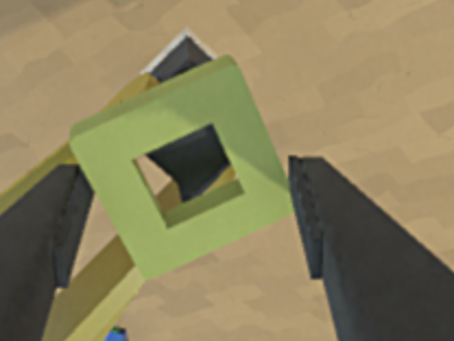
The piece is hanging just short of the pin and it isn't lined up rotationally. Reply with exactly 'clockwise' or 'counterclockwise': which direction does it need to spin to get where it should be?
counterclockwise
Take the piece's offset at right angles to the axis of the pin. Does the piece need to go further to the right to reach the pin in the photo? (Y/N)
Y
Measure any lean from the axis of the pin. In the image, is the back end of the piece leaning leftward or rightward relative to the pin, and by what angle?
Rightward, 6.9°
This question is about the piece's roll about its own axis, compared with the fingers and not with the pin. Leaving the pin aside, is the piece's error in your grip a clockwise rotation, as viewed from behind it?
No
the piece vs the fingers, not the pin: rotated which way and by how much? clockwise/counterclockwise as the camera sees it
counterclockwise, 21.3°
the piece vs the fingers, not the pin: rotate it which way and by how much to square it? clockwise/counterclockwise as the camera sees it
clockwise, 21.3°
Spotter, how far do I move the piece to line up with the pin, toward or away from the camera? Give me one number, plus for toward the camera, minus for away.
-1.9 mm
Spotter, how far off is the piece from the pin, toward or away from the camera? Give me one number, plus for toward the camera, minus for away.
+1.9 mm
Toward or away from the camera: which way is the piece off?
Toward the camera
